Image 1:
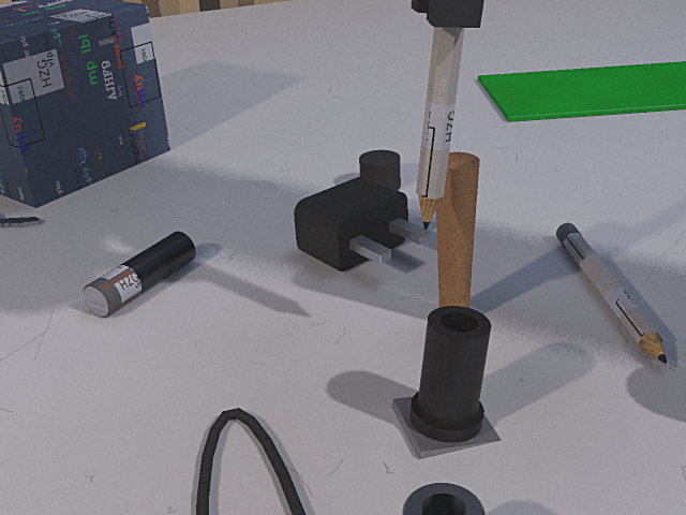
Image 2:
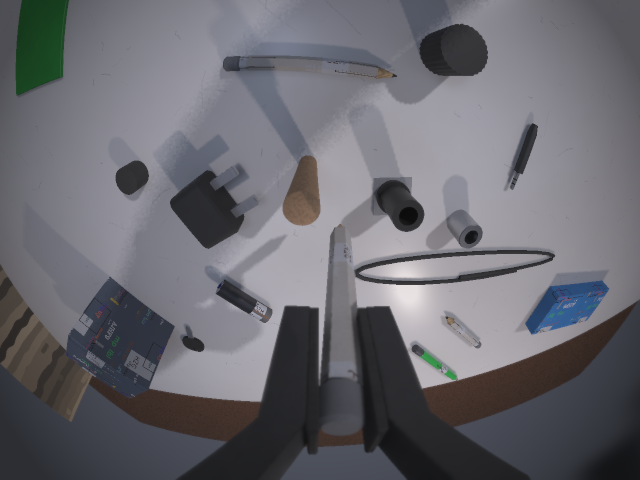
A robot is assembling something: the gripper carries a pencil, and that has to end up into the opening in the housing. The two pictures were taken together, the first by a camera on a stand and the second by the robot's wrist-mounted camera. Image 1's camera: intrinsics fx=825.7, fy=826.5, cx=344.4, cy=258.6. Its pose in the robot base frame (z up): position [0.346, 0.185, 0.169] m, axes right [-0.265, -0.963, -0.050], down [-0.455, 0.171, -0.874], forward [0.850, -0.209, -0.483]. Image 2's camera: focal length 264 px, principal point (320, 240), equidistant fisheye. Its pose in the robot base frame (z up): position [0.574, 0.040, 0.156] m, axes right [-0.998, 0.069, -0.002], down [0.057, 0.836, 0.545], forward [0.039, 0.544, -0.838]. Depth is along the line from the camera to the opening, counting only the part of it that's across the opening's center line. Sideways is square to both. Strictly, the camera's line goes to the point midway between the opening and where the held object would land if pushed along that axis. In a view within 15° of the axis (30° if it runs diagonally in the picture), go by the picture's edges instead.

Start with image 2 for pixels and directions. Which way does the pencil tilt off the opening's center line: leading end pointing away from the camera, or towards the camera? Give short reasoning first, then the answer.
Leading end at (340, 224)
50 mm back along its center line: (341, 286)
If it were straight, that would be at (349, 289)
The difference has a component of 6.3 px towards the camera
At about 2.65 px/mm, that's 6.3 / 2.65 = 2.4 mm
Its back end leans asin(2.4 / 50) = 3° that way, so its leading end points away from the camera
So: Away
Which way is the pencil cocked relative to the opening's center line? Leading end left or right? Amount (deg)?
Right, 2 deg
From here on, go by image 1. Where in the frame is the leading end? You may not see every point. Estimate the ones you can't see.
(425, 229)
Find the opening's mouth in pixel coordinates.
(459, 322)
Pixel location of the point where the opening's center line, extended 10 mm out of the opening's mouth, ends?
(463, 291)
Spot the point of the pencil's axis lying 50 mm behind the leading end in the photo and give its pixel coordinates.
(444, 72)
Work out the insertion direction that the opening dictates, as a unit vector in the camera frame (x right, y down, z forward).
[-0.06, 0.89, 0.46]
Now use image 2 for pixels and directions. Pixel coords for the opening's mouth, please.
(408, 216)
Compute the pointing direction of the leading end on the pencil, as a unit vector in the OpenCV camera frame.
[0.06, -0.43, 0.90]
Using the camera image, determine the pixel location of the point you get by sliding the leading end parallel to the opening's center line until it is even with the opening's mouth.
(338, 215)
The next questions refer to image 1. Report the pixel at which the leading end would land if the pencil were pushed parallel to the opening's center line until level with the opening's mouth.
(422, 261)
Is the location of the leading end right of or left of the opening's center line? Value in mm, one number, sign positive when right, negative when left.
-13.5
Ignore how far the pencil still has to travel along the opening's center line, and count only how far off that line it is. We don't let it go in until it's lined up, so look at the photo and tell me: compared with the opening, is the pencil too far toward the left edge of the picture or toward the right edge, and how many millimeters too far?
Toward the left edge, 13.5 mm
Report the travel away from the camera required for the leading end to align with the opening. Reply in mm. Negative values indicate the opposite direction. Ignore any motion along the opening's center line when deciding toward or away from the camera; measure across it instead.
-35.0
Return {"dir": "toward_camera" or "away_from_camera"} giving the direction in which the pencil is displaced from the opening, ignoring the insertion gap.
{"dir": "away_from_camera"}
